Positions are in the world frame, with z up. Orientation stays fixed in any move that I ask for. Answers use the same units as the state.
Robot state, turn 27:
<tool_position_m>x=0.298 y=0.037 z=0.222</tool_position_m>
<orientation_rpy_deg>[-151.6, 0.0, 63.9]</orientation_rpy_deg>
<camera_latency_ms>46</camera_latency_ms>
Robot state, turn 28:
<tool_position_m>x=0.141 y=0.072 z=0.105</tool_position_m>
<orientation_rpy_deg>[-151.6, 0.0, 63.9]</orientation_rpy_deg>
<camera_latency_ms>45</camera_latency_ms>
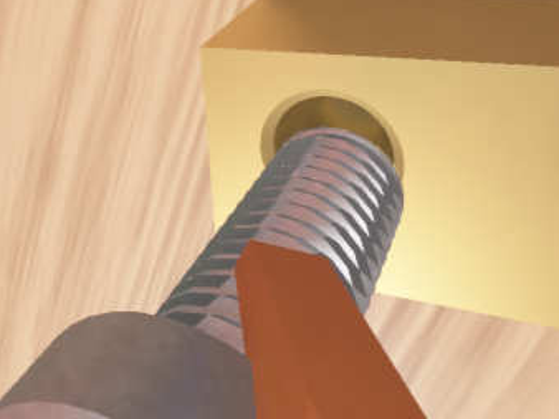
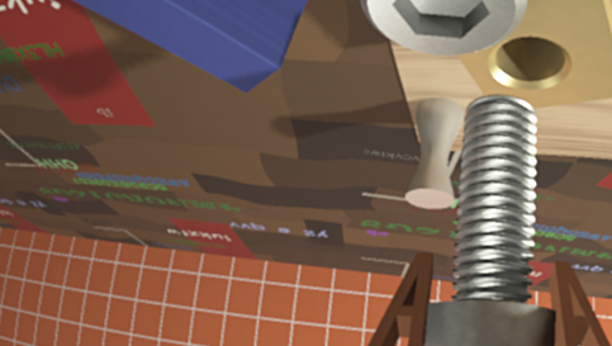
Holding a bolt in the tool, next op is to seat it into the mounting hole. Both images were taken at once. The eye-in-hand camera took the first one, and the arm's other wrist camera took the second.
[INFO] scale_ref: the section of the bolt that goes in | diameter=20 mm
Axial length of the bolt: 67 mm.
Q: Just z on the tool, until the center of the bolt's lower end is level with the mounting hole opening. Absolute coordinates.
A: x=0.141 y=0.072 z=0.084
